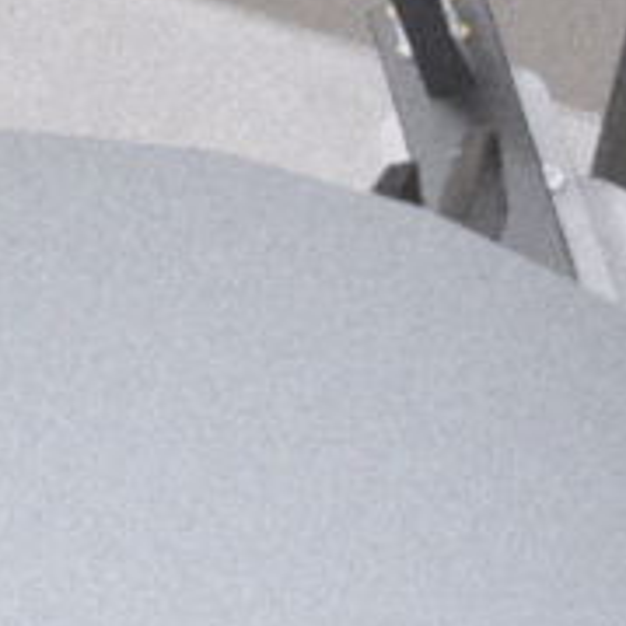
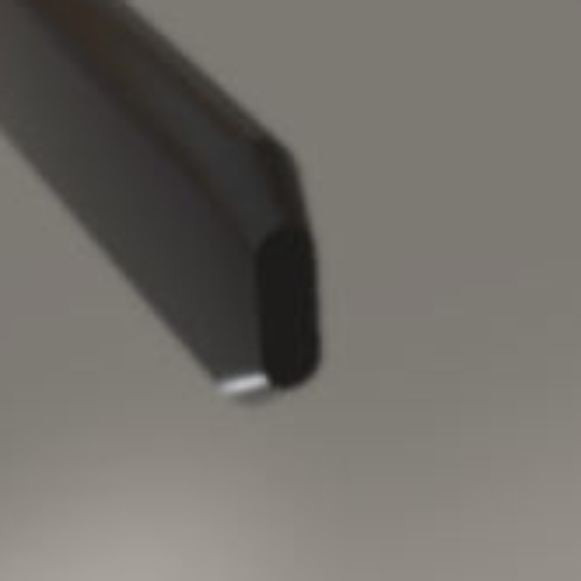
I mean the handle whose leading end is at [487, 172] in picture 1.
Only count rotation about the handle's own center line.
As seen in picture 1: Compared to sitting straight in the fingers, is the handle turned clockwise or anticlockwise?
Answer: Anticlockwise
